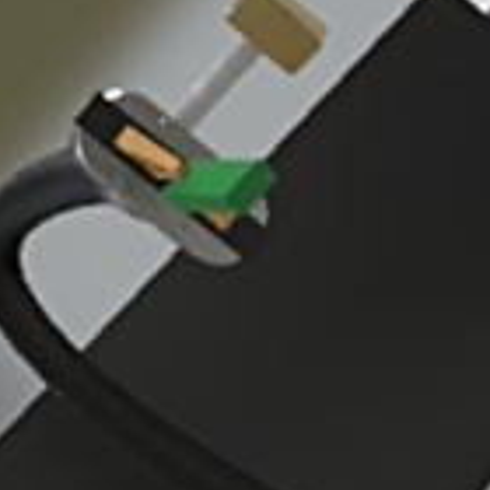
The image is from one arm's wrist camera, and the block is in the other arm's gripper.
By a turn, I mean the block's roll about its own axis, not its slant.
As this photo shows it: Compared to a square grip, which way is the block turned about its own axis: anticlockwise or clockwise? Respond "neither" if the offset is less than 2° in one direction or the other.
Clockwise
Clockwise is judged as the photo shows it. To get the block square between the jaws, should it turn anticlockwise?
Yes
